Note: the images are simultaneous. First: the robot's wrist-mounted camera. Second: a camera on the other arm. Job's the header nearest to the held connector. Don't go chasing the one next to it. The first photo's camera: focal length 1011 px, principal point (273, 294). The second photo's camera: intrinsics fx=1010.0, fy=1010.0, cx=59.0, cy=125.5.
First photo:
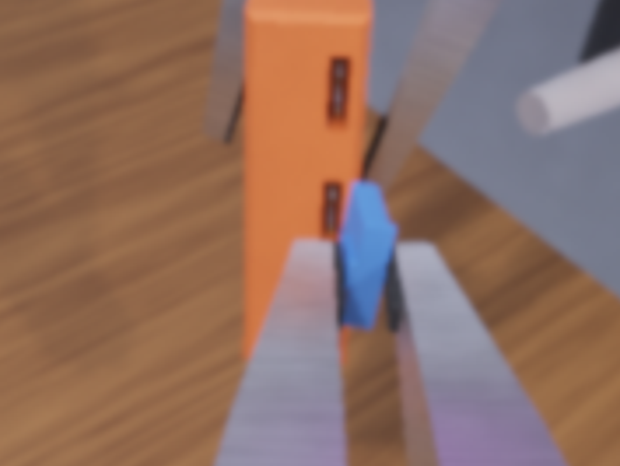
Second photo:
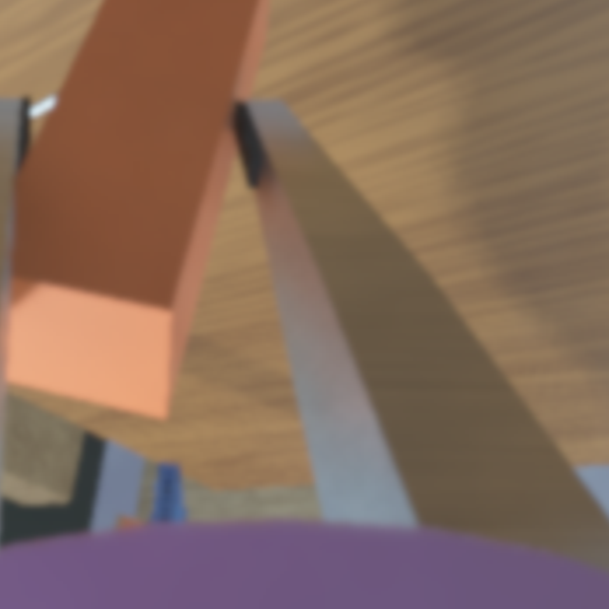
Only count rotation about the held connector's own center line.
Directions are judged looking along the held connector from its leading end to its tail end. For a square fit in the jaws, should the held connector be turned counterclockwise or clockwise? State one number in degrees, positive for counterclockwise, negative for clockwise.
-8
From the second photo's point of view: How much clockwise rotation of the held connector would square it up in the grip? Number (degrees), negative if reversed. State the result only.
8
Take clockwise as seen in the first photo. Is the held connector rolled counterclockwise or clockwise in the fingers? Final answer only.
clockwise
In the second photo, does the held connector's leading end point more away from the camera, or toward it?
toward
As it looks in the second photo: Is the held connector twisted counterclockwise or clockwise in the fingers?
counterclockwise
